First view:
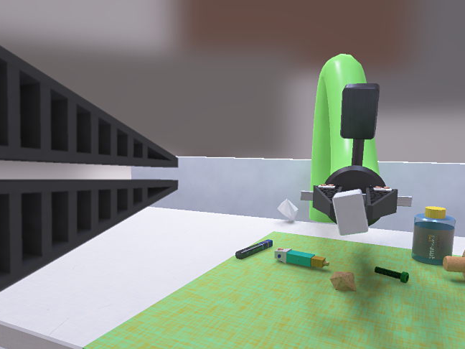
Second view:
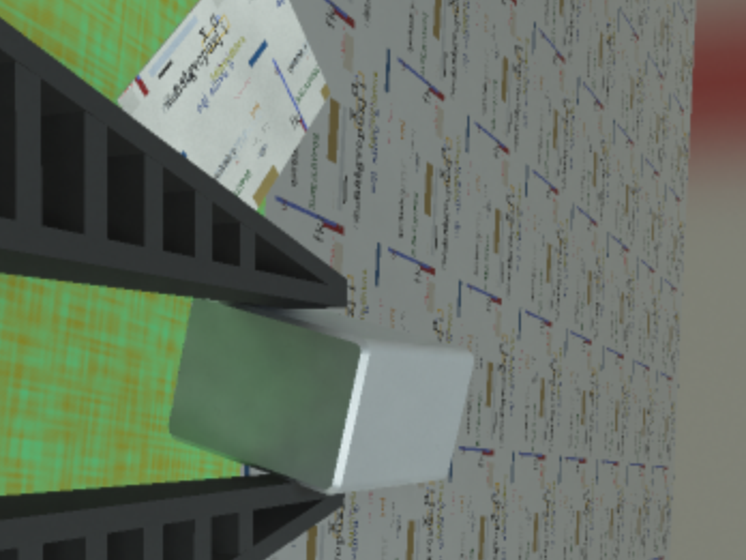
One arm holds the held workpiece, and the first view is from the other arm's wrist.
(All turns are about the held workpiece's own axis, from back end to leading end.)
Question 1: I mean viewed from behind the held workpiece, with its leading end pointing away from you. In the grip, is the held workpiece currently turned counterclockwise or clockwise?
clockwise

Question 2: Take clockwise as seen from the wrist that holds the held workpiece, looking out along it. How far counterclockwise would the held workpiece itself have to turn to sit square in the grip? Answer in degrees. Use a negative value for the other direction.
13.6
